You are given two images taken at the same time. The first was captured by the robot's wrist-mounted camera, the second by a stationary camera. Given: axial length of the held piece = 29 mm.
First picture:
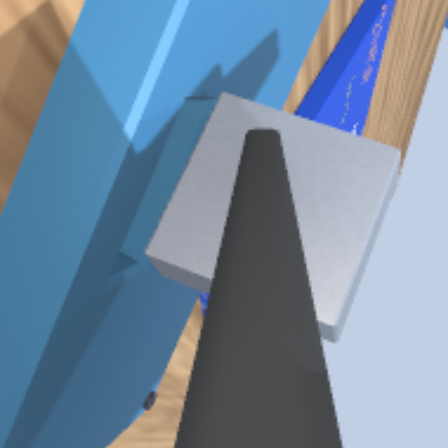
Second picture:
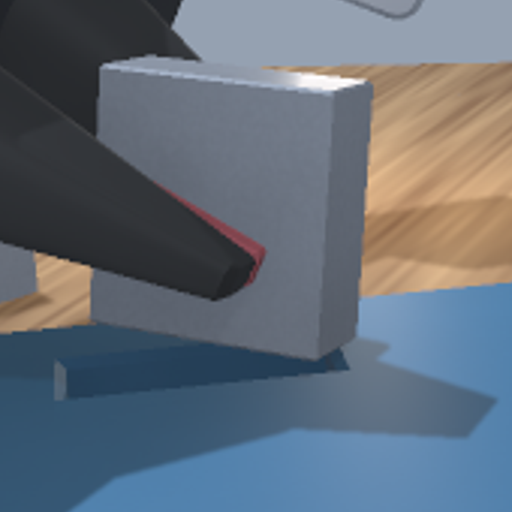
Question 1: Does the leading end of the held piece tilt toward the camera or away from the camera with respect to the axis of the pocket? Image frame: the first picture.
away

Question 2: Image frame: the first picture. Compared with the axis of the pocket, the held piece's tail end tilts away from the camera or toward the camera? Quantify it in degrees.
3 degrees toward

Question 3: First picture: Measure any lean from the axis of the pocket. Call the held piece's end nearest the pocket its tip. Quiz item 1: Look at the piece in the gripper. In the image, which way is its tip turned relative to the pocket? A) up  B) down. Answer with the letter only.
B

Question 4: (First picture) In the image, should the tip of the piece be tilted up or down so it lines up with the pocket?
up

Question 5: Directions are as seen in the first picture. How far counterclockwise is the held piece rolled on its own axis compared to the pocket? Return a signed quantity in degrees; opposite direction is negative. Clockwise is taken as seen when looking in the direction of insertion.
-30

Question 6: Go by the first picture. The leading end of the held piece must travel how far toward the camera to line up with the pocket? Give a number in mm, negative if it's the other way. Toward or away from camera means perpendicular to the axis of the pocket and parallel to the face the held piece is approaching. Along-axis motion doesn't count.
-0.9

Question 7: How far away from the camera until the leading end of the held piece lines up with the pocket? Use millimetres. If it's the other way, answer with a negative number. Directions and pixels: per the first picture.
+0.9

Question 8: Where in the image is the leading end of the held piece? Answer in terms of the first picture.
(190, 183)

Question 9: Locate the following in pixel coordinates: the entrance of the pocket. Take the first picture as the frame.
(164, 190)

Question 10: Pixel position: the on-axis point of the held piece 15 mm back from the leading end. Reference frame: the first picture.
(279, 214)

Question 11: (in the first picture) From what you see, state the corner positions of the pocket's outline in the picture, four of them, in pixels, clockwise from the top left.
(185, 104), (215, 102), (145, 265), (109, 283)

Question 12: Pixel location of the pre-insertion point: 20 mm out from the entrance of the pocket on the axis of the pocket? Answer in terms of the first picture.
(275, 248)

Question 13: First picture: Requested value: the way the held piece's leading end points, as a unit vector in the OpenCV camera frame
[-0.92, -0.31, 0.25]

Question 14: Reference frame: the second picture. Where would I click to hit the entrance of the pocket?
(198, 364)

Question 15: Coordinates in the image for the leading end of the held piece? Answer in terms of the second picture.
(222, 331)

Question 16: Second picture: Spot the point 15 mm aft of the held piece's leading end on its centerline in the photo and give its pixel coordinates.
(229, 200)

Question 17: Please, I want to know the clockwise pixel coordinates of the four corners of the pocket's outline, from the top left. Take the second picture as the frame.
(64, 360), (323, 334), (338, 368), (64, 396)

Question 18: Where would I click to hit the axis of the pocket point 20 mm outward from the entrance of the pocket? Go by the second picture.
(183, 191)

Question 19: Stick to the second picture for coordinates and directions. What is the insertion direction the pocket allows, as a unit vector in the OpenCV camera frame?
[0.07, 0.98, 0.21]

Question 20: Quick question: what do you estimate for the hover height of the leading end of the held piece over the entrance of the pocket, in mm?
3.5

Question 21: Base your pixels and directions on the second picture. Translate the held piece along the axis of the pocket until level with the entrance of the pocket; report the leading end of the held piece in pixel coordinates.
(225, 361)

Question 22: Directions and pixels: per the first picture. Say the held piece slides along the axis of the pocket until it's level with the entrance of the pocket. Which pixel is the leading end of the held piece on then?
(171, 173)
